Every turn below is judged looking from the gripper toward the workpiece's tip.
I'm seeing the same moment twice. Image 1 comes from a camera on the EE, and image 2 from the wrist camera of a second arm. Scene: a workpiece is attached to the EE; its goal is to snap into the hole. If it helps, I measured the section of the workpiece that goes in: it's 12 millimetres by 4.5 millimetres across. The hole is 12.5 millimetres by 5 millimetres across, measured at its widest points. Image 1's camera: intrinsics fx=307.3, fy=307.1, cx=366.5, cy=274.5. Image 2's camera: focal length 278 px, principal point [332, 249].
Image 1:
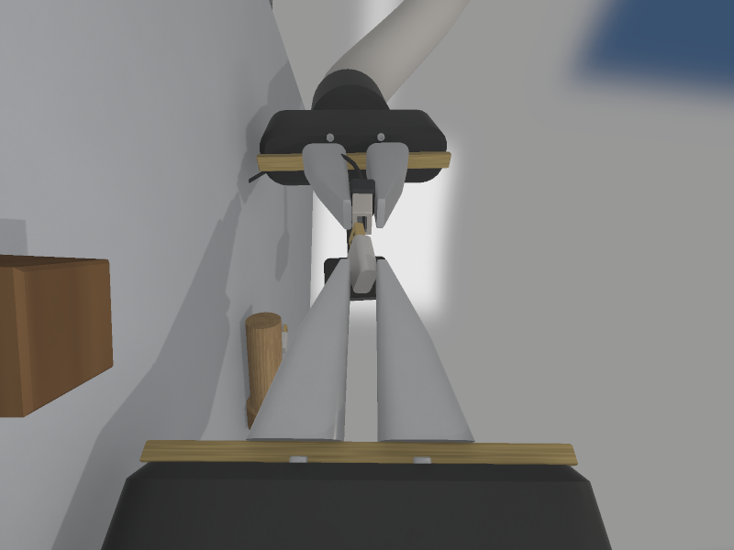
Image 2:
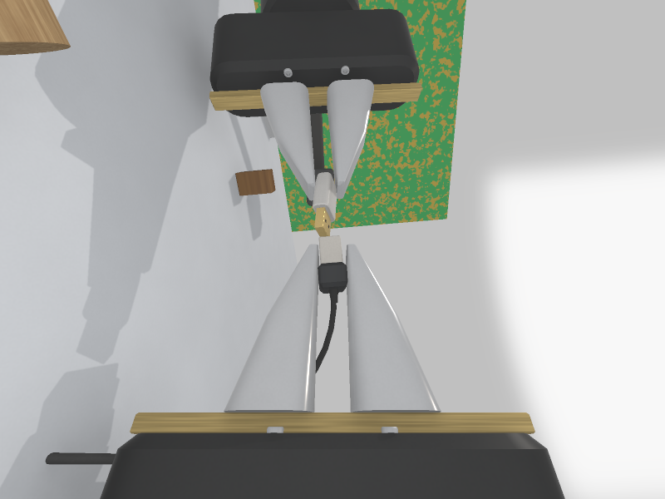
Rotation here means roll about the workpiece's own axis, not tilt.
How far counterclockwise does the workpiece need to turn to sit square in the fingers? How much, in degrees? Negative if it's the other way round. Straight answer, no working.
16.1

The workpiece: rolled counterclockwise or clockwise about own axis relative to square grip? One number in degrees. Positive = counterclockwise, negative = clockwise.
-16.1
